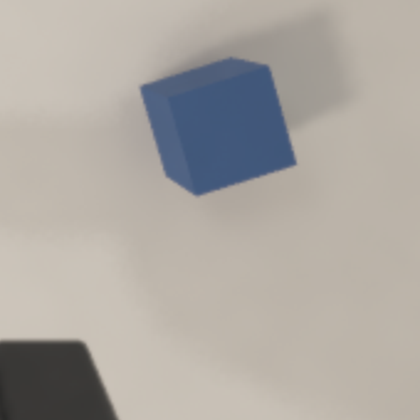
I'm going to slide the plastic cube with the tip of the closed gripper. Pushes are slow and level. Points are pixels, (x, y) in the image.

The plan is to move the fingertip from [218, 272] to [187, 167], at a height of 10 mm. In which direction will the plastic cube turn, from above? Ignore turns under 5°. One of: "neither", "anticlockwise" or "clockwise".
clockwise
